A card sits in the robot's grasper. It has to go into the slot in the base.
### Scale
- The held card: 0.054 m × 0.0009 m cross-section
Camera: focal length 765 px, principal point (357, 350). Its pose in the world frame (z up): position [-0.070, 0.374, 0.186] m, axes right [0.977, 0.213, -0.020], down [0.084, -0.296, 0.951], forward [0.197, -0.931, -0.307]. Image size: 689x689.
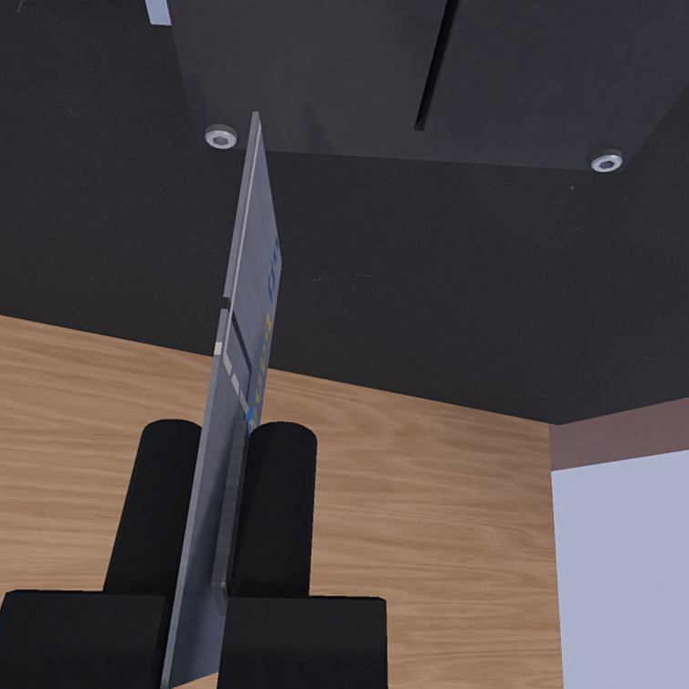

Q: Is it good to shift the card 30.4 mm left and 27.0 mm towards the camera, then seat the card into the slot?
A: No. That move goes the wrong way. Tilt the card's back end 4° right and 2° away from the camera, pivoting on its tip. Twist it 3° clockwise, as seen from its back end. Shift the card 30.4 mm right and 27.0 mm towards the camera. Then slide it straight in.
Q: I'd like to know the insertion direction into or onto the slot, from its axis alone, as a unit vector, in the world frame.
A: [0.00, 0.00, -1.00]
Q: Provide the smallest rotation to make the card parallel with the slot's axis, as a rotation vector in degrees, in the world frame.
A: [1, 4, 0]
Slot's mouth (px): (443, 37)
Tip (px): (270, 199)
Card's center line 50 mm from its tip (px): (233, 451)
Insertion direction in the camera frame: [0.02, -0.95, 0.31]
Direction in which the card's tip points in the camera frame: [0.09, -0.94, 0.34]
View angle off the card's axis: 60°
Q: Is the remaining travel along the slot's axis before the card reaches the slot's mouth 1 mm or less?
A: No
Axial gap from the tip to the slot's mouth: 16.3 mm
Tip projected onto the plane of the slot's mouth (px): (274, 126)
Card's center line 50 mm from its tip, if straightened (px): (254, 454)
